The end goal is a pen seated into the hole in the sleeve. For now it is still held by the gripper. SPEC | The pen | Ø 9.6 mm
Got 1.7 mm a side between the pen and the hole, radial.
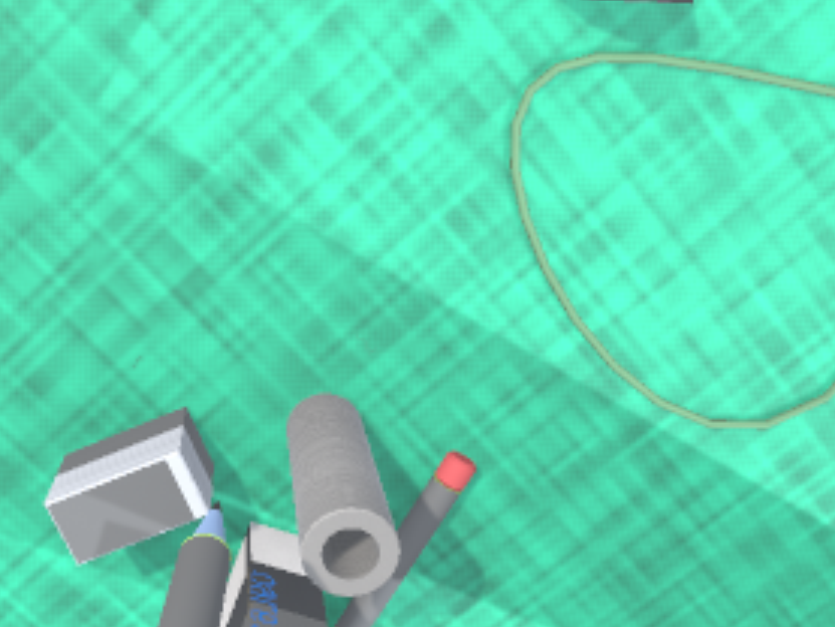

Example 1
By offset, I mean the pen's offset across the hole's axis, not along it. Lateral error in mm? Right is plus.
-27 mm
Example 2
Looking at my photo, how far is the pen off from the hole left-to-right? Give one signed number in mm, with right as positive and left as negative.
-27 mm
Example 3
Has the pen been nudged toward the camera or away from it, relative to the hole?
Toward it
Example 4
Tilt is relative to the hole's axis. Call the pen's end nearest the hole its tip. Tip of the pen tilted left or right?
Right
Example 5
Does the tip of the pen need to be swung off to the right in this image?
No.
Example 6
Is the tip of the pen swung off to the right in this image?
Yes.
